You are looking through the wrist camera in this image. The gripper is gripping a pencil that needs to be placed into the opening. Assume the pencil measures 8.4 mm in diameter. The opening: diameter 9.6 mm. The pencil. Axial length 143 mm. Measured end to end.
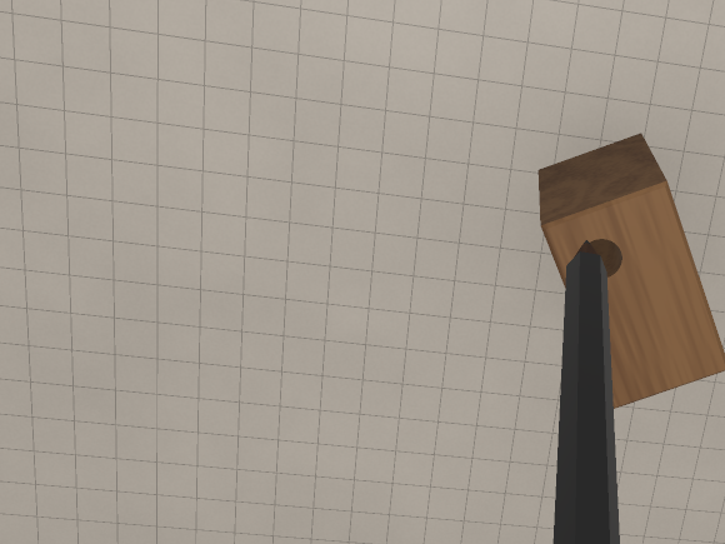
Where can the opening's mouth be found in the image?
(601, 259)
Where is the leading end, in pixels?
(586, 242)
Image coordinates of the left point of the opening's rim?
(580, 263)
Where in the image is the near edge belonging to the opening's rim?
(597, 239)
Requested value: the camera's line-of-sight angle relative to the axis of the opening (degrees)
22
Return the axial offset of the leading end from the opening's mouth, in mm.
3.5
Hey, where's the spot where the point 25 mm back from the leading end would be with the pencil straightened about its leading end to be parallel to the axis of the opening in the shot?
(595, 288)
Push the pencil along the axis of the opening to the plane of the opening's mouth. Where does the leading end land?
(585, 236)
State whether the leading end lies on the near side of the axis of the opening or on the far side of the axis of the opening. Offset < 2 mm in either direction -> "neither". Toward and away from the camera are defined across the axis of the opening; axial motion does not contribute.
Near side
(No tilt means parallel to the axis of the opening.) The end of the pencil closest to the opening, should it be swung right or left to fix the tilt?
It should be swung left.
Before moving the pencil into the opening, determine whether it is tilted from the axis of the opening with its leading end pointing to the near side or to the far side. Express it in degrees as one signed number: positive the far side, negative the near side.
-4
